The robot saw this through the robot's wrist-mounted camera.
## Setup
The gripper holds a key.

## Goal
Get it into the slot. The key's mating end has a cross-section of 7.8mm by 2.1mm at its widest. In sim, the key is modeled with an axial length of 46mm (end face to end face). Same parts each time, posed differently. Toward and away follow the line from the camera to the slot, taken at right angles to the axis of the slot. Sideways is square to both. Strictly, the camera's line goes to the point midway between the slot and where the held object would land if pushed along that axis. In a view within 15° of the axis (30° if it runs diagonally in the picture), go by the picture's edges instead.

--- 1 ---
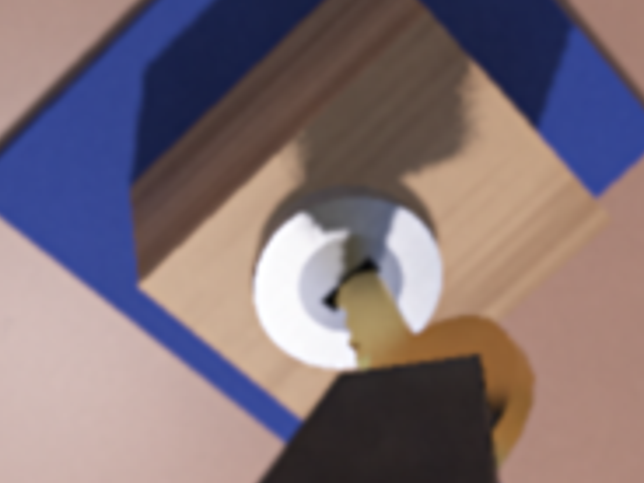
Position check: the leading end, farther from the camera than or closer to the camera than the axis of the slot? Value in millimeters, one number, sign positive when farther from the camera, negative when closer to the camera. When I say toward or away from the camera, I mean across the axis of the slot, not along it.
0

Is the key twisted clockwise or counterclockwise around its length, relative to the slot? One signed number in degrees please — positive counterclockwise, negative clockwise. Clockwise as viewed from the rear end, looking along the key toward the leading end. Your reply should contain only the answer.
-2

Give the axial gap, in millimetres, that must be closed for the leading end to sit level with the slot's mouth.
0 mm

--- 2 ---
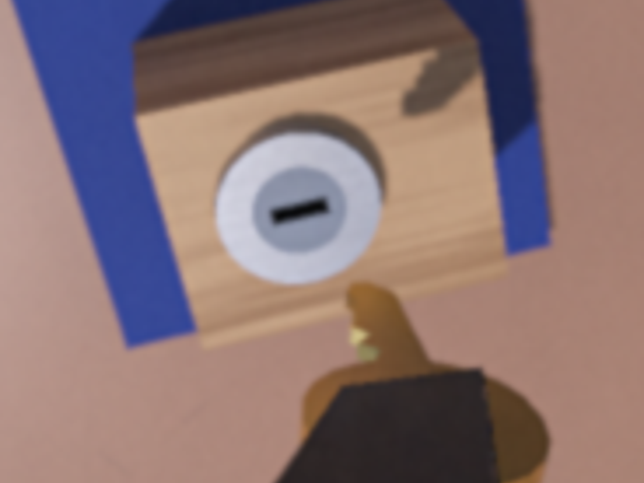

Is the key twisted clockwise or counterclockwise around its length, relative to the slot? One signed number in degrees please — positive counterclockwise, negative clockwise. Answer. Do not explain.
-17

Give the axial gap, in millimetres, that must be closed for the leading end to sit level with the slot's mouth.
26 mm

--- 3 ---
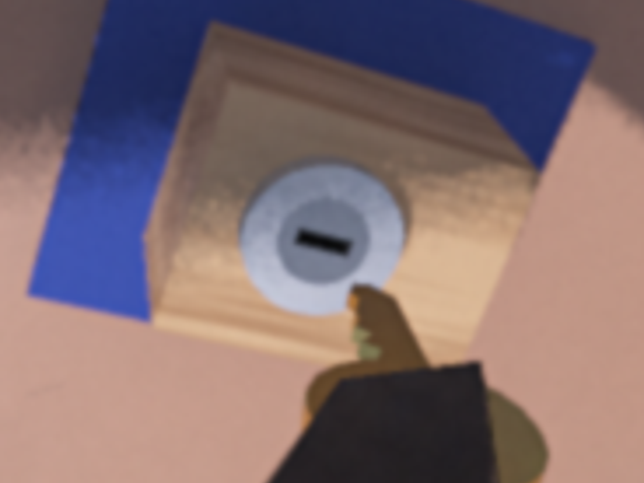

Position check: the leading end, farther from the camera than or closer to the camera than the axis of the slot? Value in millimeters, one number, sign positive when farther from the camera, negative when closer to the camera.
-4

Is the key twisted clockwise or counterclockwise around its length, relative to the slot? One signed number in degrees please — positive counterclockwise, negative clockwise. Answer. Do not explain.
7

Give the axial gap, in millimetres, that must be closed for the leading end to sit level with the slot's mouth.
24 mm

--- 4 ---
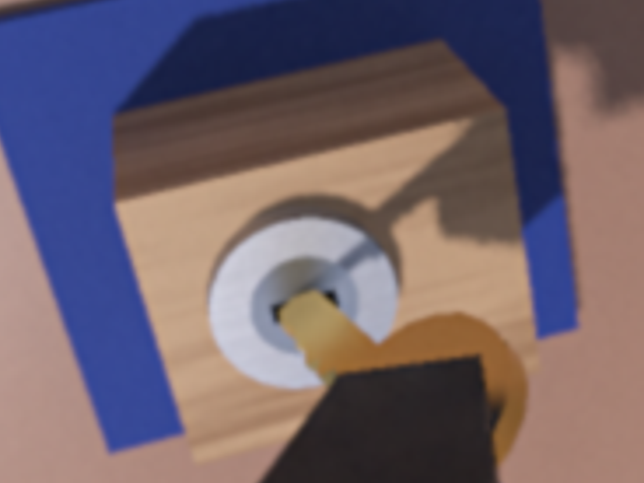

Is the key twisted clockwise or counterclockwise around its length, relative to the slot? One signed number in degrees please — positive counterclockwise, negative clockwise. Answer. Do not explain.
30

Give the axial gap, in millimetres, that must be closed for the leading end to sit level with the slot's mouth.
1 mm

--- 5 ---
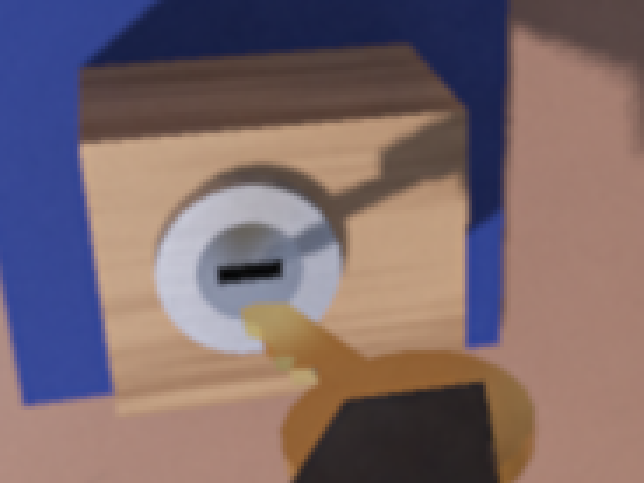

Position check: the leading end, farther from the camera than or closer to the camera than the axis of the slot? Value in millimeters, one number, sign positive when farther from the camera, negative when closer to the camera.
1

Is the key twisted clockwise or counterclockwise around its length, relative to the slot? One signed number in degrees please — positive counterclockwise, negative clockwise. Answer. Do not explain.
7

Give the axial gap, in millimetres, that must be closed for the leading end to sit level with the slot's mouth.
9 mm

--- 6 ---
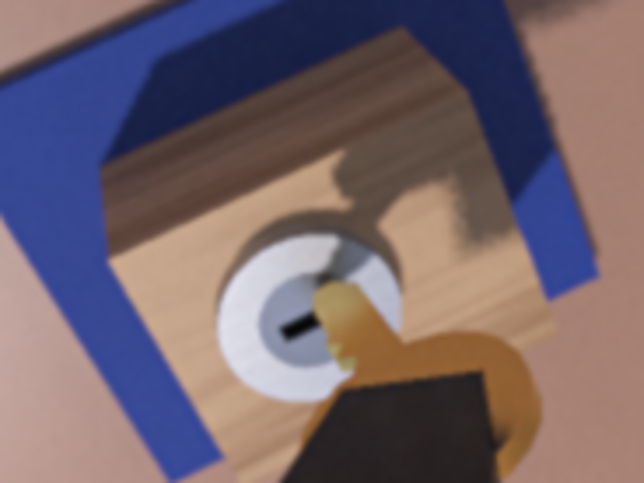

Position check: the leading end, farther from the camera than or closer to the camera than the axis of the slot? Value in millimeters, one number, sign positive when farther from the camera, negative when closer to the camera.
-4

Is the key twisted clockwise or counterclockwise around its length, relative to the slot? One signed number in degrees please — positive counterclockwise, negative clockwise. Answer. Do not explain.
2

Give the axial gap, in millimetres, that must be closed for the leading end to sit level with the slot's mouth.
1 mm

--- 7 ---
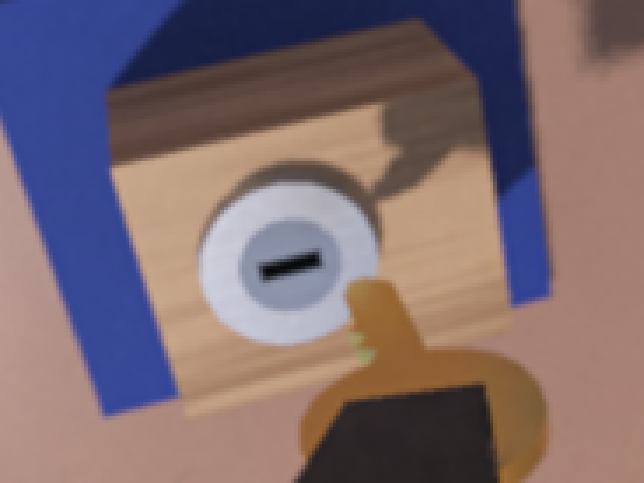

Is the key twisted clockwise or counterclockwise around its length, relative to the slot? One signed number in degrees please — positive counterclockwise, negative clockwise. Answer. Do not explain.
0

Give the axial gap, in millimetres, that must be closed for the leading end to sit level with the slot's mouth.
11 mm

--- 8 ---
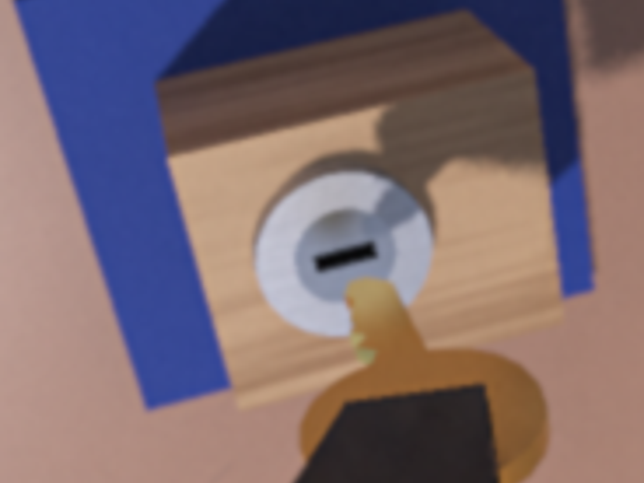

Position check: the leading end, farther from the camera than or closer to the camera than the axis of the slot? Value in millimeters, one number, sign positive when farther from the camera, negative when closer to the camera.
0

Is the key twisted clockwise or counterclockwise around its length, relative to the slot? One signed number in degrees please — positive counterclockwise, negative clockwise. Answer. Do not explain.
0

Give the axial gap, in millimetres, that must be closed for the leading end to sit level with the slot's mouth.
9 mm
